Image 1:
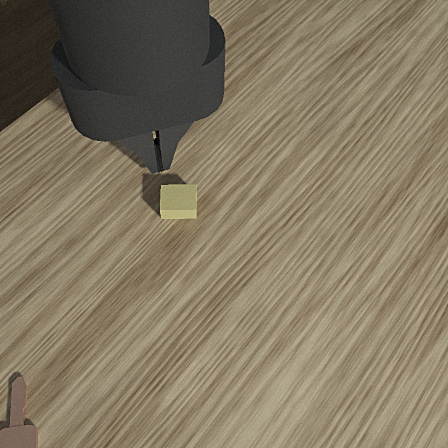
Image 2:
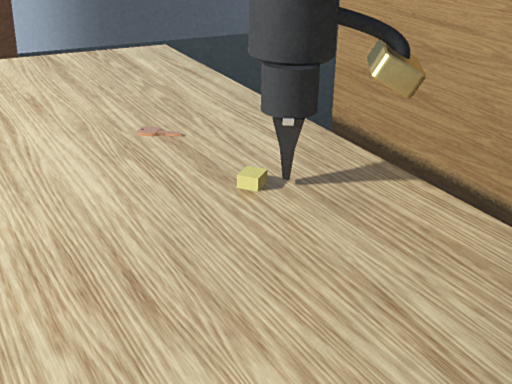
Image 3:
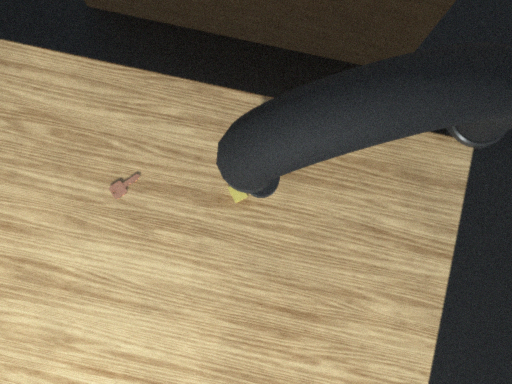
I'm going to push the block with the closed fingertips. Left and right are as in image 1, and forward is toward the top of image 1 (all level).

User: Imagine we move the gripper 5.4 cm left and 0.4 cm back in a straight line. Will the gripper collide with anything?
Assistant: No
